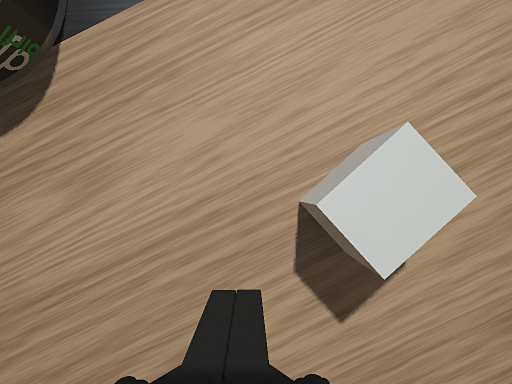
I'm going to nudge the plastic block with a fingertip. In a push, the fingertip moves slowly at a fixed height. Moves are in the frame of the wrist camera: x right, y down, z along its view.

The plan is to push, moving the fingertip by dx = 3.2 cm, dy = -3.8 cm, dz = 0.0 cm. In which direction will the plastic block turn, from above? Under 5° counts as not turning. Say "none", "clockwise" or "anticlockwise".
clockwise

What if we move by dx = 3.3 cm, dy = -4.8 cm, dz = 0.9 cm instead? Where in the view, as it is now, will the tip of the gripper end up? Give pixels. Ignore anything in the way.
(322, 178)

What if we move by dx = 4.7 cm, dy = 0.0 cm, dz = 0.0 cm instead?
(365, 310)
